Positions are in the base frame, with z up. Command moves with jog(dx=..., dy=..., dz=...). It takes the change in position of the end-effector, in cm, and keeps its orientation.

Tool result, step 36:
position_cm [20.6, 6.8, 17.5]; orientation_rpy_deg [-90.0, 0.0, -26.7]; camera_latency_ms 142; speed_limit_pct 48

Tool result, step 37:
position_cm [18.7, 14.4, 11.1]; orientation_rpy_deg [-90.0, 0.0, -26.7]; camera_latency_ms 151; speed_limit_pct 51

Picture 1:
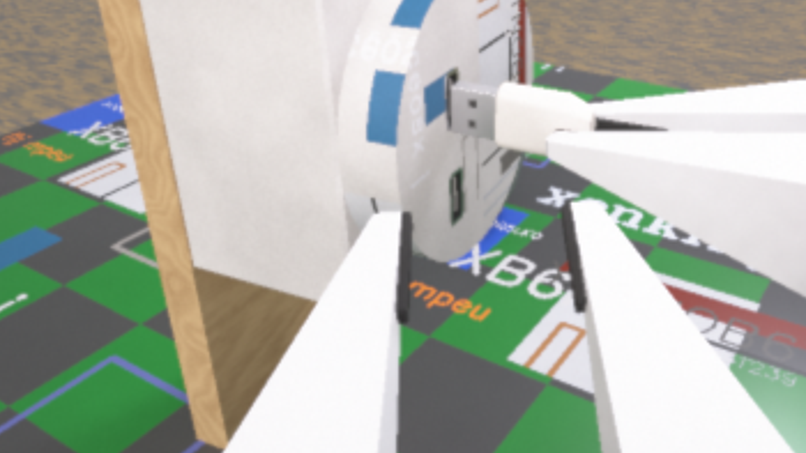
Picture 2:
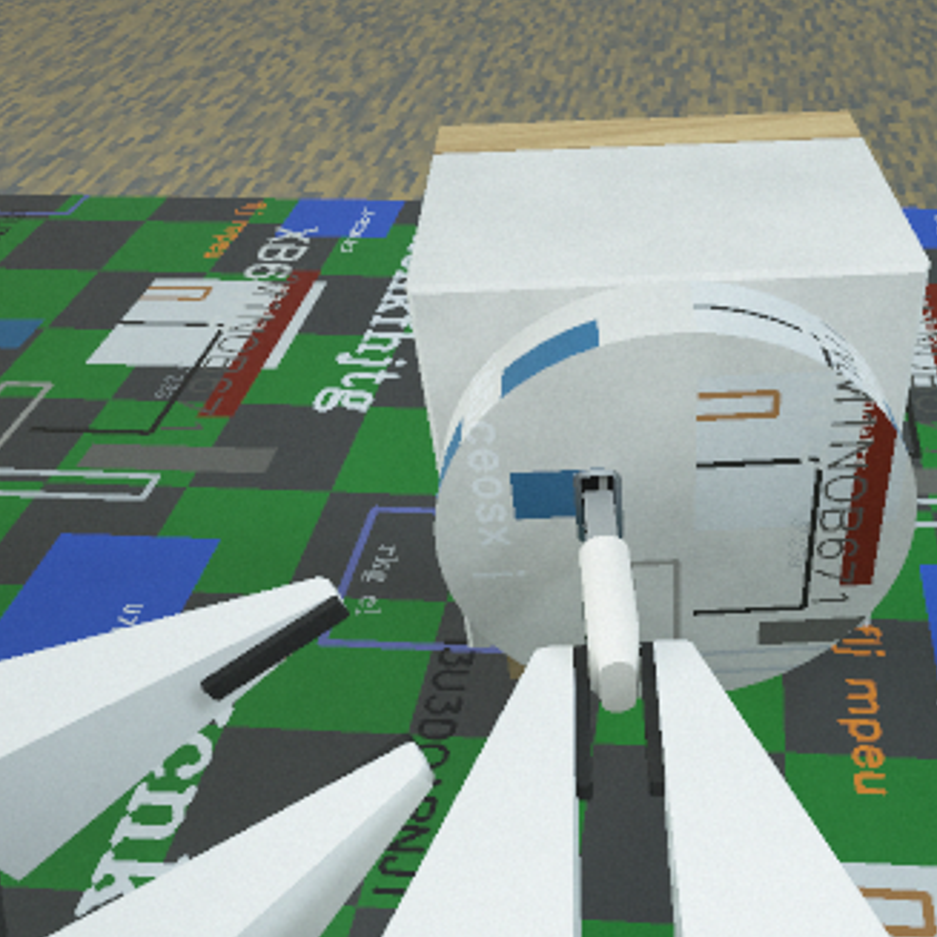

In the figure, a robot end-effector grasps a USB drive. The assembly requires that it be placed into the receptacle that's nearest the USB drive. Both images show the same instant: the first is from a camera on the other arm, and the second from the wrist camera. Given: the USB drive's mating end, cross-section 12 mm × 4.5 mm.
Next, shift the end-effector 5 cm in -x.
jog(dx=-5.0, dy=0.0, dz=0.0)

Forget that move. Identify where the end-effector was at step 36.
[20.6, 6.8, 17.5]
